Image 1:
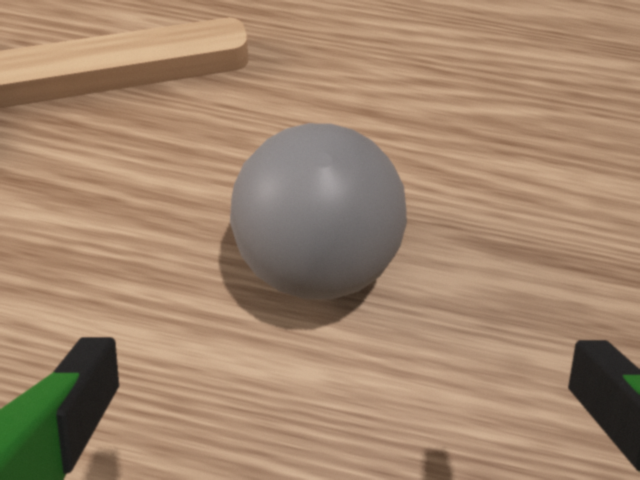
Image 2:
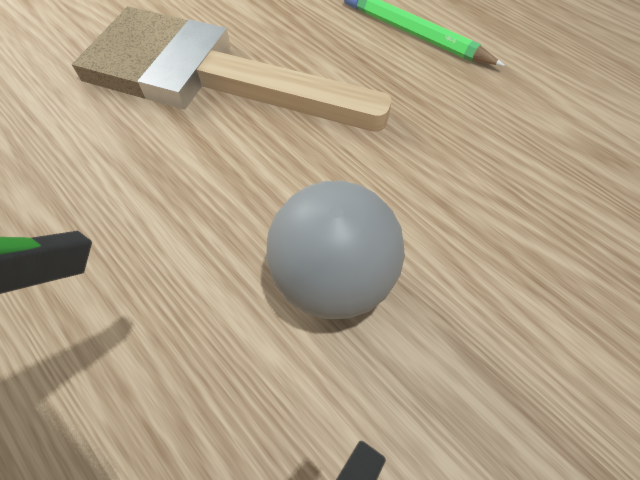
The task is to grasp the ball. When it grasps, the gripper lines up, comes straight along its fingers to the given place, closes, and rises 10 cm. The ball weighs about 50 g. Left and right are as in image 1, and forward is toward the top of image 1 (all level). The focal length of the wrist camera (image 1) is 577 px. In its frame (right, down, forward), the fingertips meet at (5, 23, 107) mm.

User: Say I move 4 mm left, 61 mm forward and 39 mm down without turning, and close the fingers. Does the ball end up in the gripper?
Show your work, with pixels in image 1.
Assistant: Open fingertips: (175, 196) and (459, 201)
Their height above the table: 37 mm
Way in: clear.
The fingers overlap it by 19 mm from their tips.
Width at the pads: 51 mm
Once gripped, the pads press on it about 15° from head-on.
Weight: about 50 g
Center of mass: (318, 212)
The pads can hold that.
Answer: Yes.

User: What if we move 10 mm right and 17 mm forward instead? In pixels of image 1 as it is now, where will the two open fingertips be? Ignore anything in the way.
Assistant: (183, 277) and (601, 281)

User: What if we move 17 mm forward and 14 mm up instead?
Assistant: (112, 243) and (584, 249)
